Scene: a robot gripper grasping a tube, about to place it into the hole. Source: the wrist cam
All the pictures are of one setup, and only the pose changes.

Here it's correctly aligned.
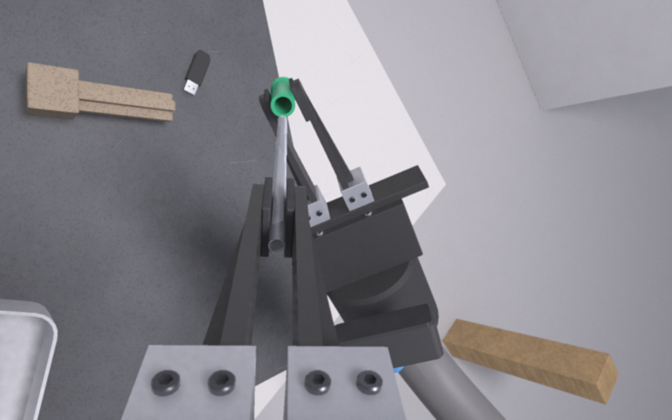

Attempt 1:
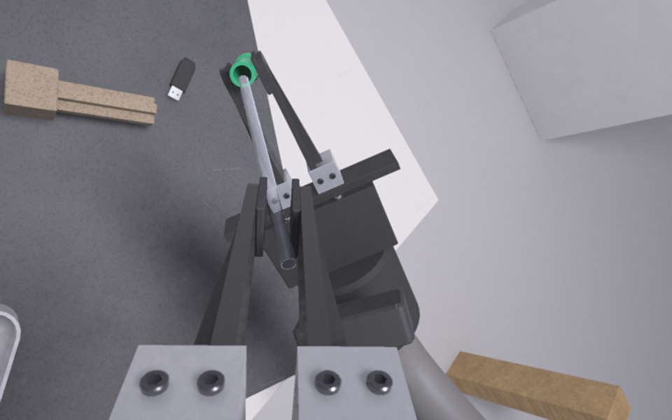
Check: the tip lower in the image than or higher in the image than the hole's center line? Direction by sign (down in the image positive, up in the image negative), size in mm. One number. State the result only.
-1.7
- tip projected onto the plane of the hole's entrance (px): (250, 71)
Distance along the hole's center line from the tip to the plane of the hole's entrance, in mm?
Can't tell exactly from nearly end-on: probably 15 to 41 mm. A look from the side would settle it.
